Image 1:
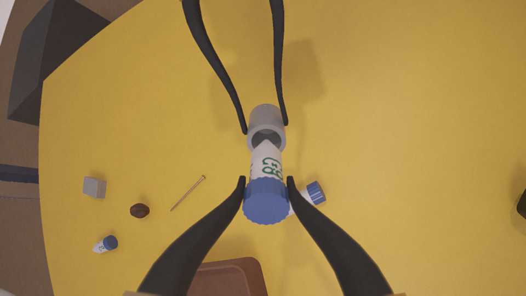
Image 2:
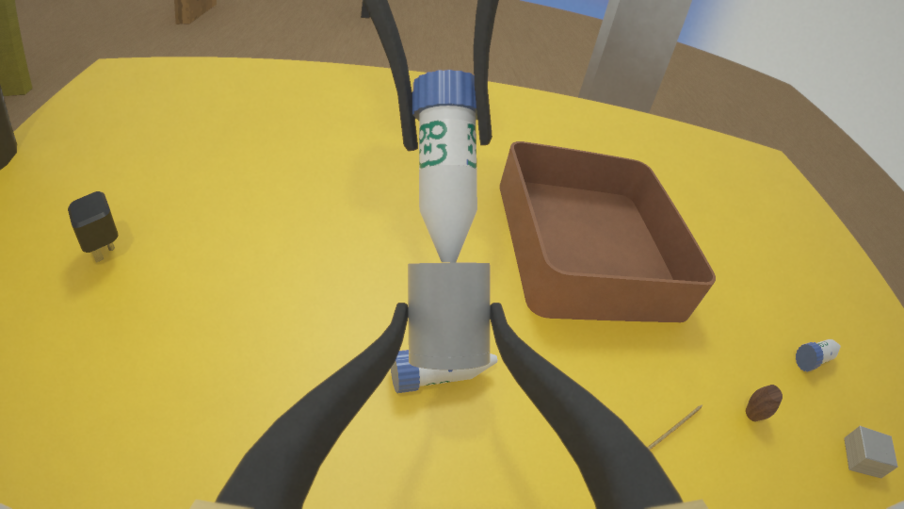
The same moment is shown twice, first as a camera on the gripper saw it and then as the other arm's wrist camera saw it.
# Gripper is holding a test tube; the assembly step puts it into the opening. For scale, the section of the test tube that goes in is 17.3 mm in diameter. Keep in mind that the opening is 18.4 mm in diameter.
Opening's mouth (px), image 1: [266, 141]
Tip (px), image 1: [266, 142]
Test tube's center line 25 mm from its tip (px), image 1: [266, 167]
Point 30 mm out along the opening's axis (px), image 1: [266, 173]
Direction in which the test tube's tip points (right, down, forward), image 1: [0.02, -0.56, 0.83]
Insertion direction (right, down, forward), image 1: [0.02, -0.56, 0.83]
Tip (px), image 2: [448, 262]
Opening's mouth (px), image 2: [448, 263]
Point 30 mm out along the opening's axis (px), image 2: [447, 163]
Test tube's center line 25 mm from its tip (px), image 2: [448, 178]
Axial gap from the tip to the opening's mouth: 0 mm
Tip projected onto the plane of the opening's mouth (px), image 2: [448, 263]
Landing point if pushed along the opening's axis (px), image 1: [266, 142]
